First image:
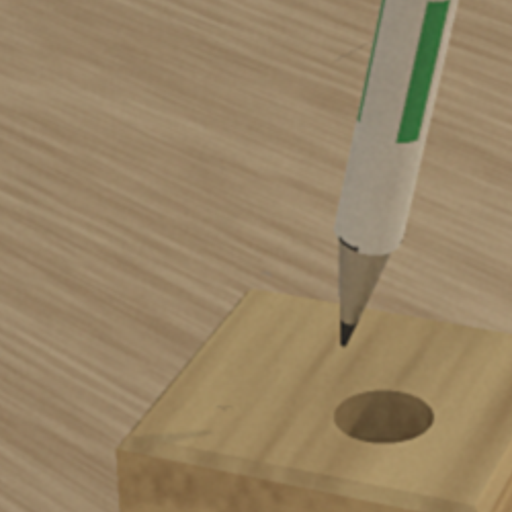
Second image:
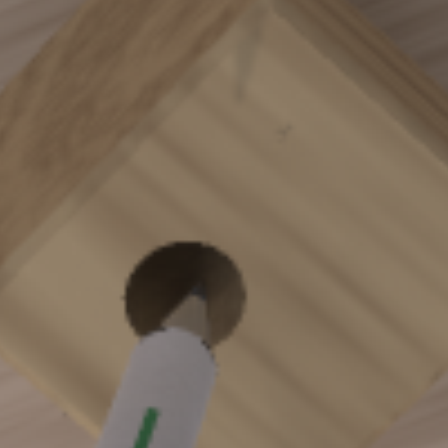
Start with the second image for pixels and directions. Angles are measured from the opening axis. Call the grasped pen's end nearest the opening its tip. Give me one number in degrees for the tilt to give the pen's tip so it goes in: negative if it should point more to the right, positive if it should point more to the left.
+15°
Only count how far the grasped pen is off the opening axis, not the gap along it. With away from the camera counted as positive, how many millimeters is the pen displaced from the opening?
-5 mm
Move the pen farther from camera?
Yes
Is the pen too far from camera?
No
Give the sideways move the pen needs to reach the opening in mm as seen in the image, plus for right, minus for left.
-2 mm
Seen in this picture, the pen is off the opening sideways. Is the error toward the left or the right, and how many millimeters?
Toward the right, 2 mm
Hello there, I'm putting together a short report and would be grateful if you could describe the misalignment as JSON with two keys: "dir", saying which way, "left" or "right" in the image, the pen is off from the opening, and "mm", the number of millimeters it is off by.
{"dir": "right", "mm": 2}
